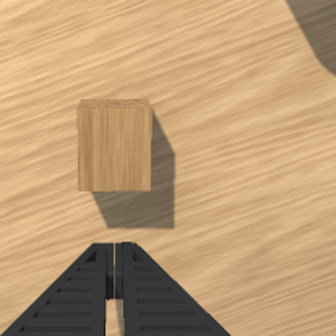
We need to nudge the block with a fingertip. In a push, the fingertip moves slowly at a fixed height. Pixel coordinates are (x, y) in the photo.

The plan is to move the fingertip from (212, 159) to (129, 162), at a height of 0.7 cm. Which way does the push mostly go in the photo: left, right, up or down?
left

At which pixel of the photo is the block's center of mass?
(114, 143)

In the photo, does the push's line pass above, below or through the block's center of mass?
Below it

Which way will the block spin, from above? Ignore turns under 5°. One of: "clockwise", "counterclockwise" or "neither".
clockwise
